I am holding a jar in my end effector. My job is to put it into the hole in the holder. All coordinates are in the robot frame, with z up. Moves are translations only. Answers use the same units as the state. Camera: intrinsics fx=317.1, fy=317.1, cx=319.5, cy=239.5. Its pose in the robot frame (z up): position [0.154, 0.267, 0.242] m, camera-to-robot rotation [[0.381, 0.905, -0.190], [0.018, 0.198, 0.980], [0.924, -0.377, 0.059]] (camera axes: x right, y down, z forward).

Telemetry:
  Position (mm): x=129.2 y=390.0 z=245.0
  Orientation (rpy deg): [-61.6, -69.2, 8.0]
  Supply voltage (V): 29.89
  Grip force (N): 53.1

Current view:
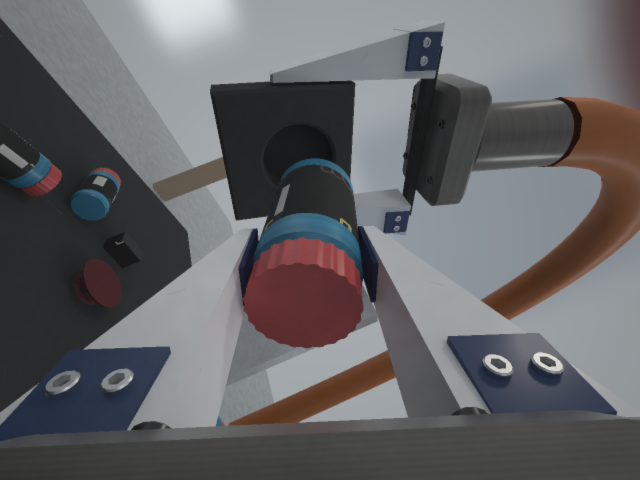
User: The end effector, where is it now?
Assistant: x=129.2 y=390.0 z=245.0

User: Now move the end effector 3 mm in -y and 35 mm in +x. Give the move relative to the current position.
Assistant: x=35.0 y=-3.0 z=0.0

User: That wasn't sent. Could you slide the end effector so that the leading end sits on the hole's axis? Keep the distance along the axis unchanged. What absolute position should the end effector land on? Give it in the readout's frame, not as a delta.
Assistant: x=126.5 y=387.0 z=243.9
